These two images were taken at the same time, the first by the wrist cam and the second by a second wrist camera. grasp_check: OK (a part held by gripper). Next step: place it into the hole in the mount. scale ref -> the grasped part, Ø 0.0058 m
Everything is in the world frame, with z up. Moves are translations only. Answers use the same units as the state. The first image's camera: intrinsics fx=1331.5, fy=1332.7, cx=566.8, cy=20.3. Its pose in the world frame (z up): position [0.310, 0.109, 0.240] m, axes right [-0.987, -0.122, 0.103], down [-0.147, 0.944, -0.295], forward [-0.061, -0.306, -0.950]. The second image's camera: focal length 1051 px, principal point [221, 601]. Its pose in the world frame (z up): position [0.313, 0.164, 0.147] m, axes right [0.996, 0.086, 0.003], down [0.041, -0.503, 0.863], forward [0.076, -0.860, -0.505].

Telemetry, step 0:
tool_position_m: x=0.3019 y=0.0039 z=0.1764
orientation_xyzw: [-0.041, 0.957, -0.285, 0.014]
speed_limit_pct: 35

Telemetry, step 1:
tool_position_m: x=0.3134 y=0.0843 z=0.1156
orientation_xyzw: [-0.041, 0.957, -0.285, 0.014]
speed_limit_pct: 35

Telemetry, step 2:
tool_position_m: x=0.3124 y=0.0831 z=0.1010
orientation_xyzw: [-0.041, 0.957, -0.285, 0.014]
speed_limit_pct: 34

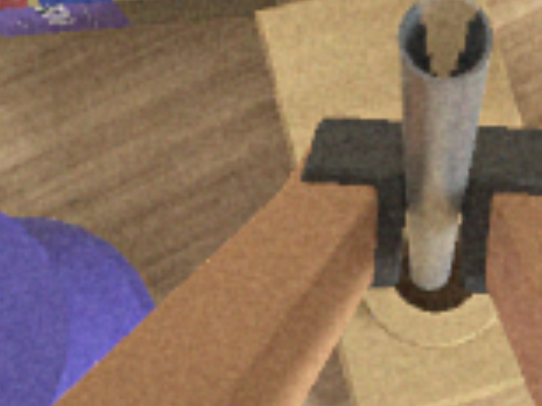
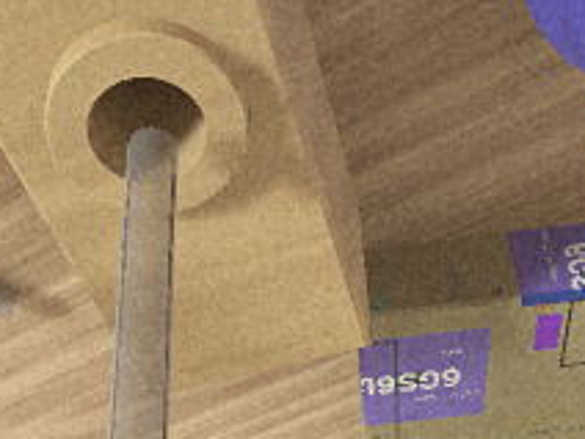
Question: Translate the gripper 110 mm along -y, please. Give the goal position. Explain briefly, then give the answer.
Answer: Now at x=0.3124 y=0.0831 z=0.1010
Move by x=0.0000 y=-0.1100 z=0.0000
x: 0.3124 + 0.0000 = 0.3124
y: 0.0831 - 0.1100 = -0.0269
z: 0.1010 + 0.0000 = 0.1010
So: x=0.3124 y=-0.0269 z=0.1010

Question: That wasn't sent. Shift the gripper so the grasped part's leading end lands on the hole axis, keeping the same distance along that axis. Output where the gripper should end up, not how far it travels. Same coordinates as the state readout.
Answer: x=0.3116 y=0.0816 z=0.1010
